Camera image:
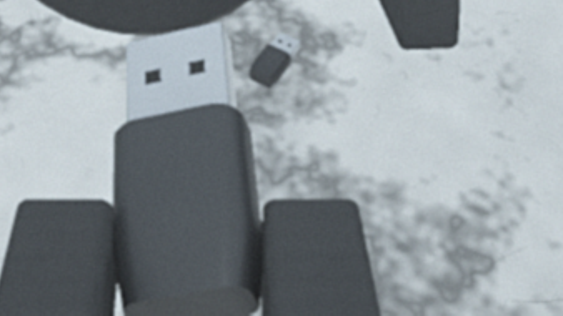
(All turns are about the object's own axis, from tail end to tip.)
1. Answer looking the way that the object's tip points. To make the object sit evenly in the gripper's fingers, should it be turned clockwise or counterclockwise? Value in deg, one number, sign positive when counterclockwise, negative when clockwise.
-16
